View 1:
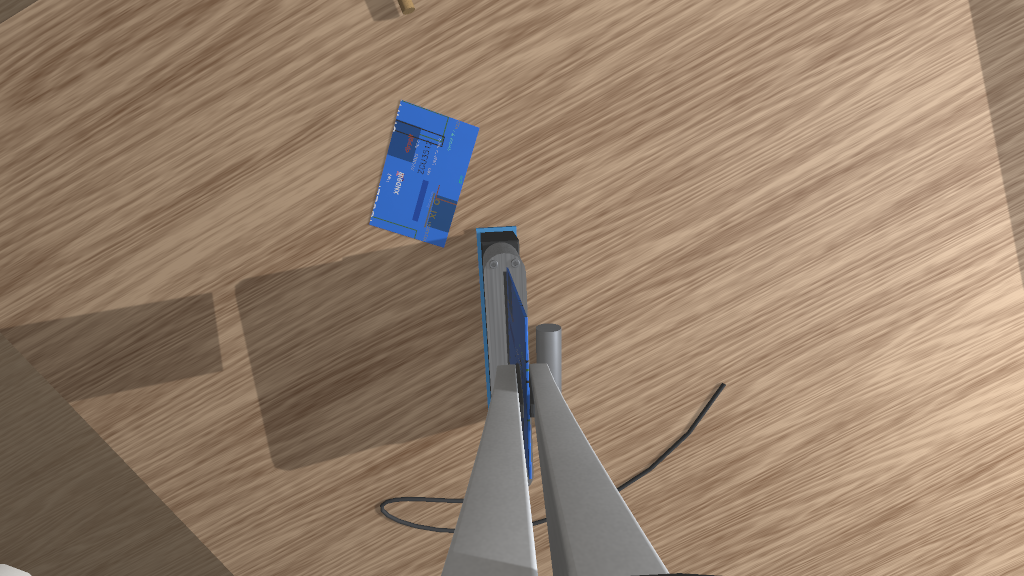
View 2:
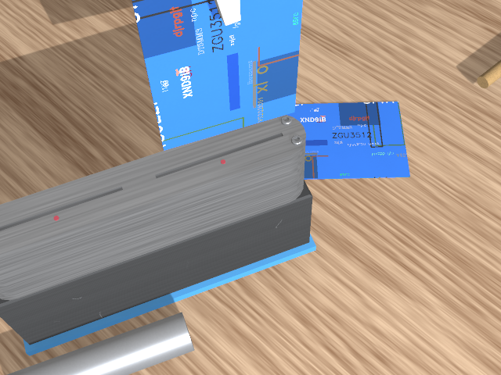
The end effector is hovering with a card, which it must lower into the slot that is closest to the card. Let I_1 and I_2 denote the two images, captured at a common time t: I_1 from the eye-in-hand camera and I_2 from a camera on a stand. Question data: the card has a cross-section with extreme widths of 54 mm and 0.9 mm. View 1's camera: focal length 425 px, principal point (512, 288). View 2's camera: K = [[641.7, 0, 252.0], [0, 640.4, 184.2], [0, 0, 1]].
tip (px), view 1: (509, 320)
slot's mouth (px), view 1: (507, 321)
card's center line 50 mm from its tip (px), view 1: (517, 357)
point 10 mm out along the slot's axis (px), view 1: (508, 327)
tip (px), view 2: (230, 130)
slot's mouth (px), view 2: (220, 155)
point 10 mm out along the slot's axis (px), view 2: (217, 140)
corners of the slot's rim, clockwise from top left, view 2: (156, 174), (280, 132), (282, 136), (157, 178)
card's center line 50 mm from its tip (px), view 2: (224, 35)
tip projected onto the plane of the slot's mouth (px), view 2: (232, 151)
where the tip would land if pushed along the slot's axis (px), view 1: (507, 311)
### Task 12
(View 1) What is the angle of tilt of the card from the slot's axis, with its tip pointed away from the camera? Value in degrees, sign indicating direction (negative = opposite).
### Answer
2
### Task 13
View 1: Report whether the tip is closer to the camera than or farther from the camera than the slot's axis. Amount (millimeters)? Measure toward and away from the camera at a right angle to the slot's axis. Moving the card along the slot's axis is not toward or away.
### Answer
closer, 5.3 mm
